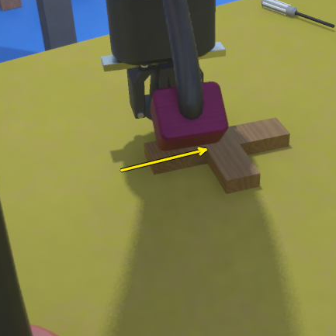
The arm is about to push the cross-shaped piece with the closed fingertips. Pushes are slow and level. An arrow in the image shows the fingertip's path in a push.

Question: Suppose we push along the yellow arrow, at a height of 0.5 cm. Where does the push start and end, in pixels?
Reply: From (121, 170) to (205, 149)

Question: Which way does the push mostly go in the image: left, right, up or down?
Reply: right

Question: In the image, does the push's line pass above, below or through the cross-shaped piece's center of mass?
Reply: Through it

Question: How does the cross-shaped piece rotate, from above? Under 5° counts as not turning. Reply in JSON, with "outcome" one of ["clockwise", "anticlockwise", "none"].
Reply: {"outcome": "none"}
